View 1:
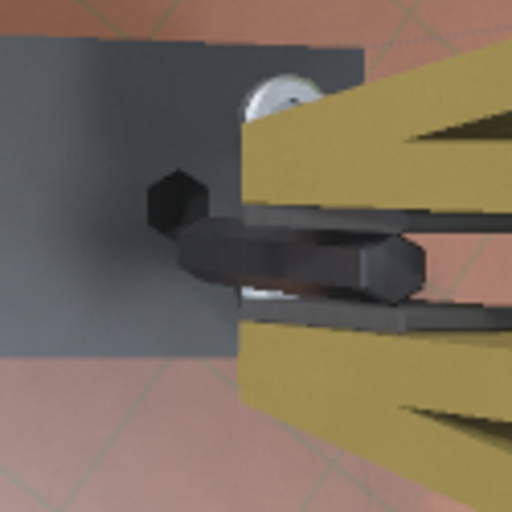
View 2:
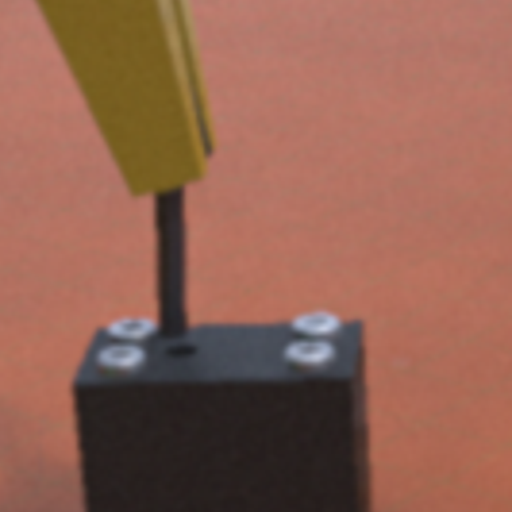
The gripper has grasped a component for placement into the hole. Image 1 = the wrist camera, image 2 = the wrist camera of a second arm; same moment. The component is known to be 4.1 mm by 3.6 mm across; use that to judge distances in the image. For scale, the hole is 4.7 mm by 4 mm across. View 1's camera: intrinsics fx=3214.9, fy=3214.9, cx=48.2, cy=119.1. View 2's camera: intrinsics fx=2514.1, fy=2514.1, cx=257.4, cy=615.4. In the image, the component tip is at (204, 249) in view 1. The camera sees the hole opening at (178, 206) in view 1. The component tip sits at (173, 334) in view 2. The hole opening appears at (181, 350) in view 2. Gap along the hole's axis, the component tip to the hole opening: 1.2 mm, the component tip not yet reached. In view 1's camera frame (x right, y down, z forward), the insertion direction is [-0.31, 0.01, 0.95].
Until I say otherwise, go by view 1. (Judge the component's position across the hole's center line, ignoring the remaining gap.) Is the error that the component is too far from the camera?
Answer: Yes
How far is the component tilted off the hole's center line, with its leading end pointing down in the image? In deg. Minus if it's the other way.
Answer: 0
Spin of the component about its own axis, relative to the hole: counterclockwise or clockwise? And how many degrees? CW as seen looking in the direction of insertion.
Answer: Counterclockwise, 1 deg
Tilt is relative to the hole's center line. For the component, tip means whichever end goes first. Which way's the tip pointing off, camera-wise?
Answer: Away from the camera.
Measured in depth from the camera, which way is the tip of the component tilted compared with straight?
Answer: Away from the camera
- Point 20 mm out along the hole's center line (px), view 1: (304, 212)
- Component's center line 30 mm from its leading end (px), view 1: (378, 267)
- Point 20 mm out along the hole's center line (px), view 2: (168, 195)
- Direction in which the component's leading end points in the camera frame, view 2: [0.01, 0.89, 0.45]
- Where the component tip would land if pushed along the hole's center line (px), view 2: (173, 343)
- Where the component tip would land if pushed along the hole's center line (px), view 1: (197, 248)
